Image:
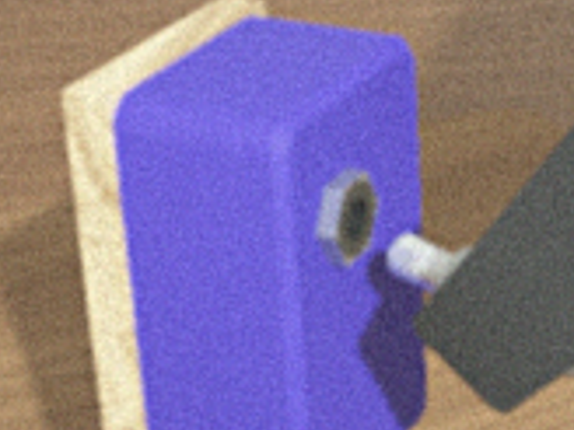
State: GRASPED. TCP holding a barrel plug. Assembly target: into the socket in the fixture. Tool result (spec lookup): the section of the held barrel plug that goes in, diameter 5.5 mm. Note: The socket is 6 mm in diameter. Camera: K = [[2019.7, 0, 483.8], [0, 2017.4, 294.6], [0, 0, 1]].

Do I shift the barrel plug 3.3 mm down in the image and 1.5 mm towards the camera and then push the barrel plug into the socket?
Not yet. That move goes the wrong way. Tilt the barrel plug's tail end 13.1° up in the image and 11.9° away from the camera, pivoting on its tip. Shift the barrel plug 3.3 mm up in the image and 1.5 mm towards the camera. Then guide it straight in.
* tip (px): (397, 251)
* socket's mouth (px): (356, 218)
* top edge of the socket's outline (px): (360, 196)
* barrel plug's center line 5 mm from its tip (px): (425, 265)
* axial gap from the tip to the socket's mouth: 6.0 mm
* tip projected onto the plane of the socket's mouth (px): (357, 244)
